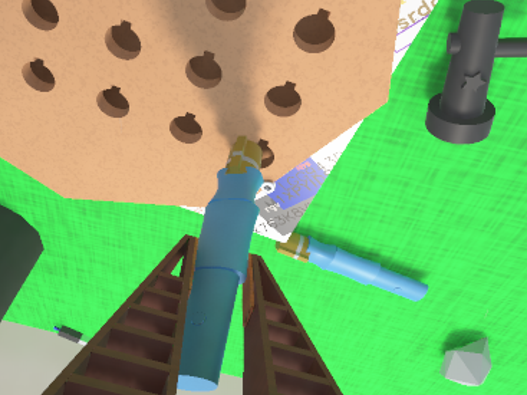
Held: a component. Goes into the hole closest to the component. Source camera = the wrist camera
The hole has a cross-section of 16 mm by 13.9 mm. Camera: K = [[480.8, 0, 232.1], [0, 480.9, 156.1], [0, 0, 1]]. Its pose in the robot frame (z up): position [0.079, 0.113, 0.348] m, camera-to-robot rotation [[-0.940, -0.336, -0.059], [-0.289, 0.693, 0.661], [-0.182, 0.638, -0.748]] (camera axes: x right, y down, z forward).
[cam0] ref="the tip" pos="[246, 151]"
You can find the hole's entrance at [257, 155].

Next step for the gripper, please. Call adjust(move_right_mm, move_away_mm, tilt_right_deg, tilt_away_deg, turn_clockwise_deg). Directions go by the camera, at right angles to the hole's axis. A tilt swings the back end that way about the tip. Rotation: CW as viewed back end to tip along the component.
adjust(4.7, 0.9, 0, 0, 30)
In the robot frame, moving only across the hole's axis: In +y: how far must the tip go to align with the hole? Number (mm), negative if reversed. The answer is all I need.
0
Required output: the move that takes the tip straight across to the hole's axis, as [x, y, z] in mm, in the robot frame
[-4.7, 0.2, 0.0]
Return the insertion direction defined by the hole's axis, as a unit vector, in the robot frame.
[0.00, 0.00, -1.00]
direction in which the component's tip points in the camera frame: [0.18, -0.64, 0.75]
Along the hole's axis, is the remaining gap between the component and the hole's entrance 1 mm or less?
yes
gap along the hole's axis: 0 mm
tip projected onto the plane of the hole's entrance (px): [246, 151]
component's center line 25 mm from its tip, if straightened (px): [235, 194]
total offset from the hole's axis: 5 mm
